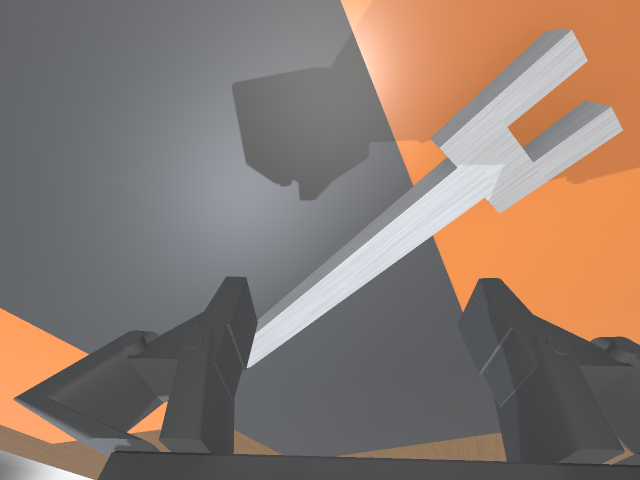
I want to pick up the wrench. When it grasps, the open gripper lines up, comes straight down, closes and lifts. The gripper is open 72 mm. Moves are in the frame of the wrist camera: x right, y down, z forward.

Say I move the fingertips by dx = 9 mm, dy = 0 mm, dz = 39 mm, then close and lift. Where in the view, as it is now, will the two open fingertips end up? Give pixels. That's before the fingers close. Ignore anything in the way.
[292, 283] and [441, 284]

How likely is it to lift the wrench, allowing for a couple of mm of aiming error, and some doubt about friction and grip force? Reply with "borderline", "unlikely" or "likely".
unlikely
